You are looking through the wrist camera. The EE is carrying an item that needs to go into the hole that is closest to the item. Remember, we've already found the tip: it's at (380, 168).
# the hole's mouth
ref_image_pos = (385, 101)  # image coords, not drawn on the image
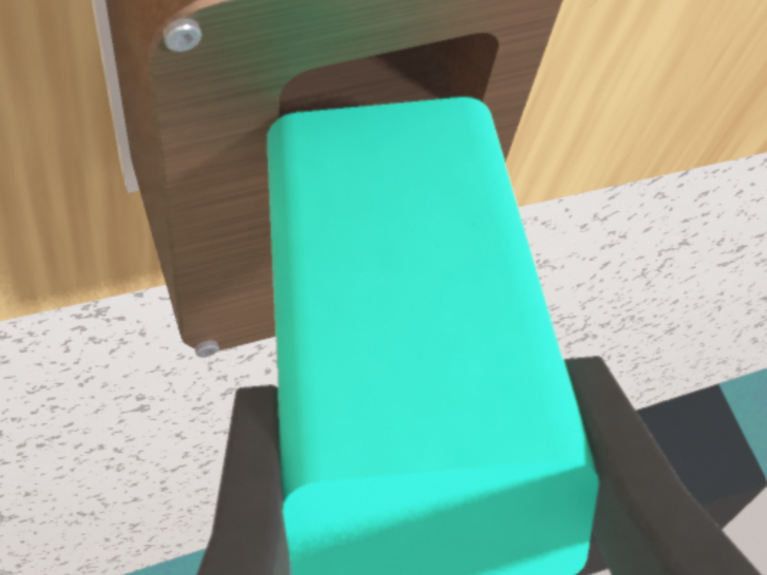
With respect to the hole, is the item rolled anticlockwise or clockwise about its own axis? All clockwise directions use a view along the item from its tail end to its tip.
anticlockwise
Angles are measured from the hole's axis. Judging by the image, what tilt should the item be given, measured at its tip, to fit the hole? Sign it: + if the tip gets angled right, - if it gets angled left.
-7°
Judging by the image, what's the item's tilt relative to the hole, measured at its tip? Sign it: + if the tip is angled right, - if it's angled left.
7°
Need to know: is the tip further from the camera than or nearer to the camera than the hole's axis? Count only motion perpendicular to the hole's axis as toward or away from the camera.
further
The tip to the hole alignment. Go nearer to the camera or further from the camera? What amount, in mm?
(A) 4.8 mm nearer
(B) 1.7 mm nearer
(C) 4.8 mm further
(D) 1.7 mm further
A
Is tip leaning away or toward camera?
away
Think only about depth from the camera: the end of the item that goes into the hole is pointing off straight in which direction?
Away from the camera
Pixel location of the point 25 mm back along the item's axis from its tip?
(395, 263)
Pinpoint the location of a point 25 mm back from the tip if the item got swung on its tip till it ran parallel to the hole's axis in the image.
(428, 290)
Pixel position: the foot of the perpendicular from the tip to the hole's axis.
(403, 144)
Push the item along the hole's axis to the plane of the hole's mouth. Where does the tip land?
(363, 126)
